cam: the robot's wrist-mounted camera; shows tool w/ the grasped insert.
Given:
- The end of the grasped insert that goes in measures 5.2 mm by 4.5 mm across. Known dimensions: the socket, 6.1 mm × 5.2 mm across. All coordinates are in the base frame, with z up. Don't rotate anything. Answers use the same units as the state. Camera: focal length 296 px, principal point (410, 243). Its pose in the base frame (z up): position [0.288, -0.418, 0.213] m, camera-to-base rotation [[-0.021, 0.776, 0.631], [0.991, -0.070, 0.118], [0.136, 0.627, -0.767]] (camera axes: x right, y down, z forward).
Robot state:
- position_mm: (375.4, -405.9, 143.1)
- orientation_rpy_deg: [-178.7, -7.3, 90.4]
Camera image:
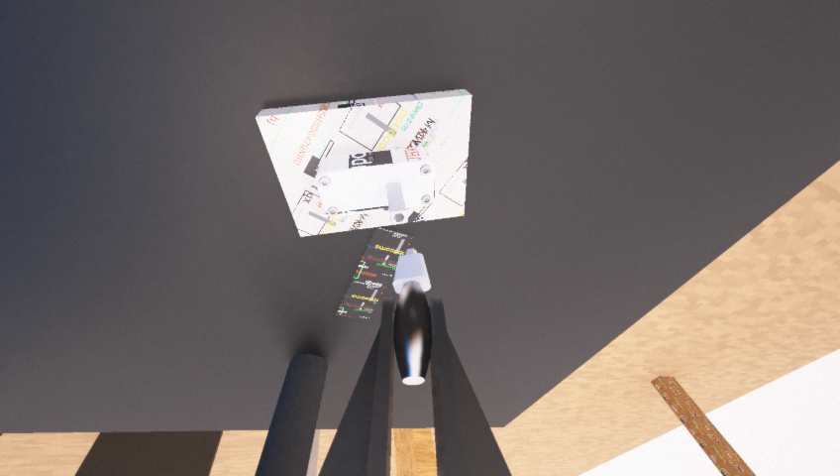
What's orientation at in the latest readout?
[-178.7, -7.3, 90.4]

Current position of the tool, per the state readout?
(375.4, -405.9, 143.1)

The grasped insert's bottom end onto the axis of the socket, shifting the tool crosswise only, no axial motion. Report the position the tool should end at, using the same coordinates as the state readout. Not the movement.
(375.9, -408.3, 143.1)
